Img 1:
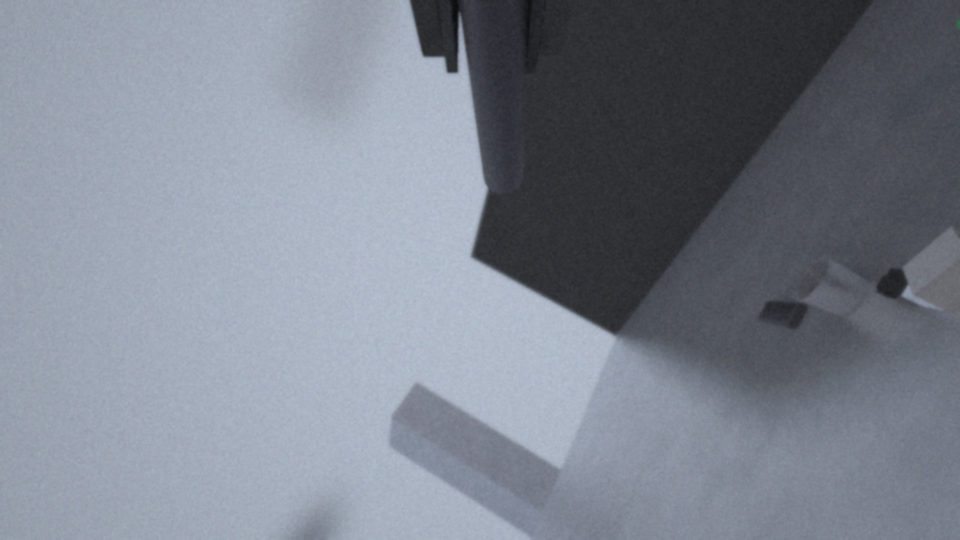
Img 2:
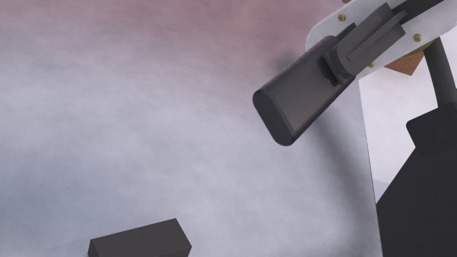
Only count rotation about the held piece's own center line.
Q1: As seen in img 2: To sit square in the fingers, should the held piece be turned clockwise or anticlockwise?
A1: anticlockwise

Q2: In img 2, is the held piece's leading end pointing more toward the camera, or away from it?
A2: toward
